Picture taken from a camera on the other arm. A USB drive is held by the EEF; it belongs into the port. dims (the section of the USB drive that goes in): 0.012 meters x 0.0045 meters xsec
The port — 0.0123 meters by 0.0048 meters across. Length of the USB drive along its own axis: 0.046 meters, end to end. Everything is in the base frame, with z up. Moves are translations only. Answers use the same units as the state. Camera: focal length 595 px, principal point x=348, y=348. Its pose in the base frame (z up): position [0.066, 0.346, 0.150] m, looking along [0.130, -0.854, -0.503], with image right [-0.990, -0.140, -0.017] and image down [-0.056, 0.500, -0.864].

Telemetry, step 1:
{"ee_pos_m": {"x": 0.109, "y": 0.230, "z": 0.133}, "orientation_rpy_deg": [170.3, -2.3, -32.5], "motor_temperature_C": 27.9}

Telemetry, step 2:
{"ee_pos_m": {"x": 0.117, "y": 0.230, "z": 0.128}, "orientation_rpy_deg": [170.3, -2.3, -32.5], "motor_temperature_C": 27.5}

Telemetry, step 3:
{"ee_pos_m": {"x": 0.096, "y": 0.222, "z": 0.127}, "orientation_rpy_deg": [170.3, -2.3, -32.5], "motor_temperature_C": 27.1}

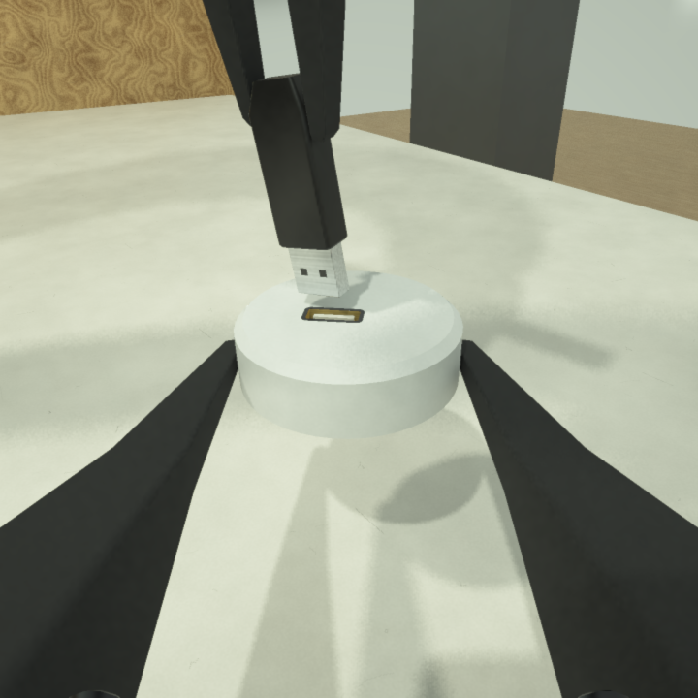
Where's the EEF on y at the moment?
0.222

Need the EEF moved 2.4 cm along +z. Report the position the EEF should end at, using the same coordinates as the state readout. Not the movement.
{"x": 0.096, "y": 0.222, "z": 0.151}

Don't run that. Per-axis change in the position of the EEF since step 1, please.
{"x": -0.013, "y": -0.008, "z": -0.006}

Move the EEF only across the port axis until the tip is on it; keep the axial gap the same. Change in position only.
{"x": -0.002, "y": 0.002, "z": 0.000}
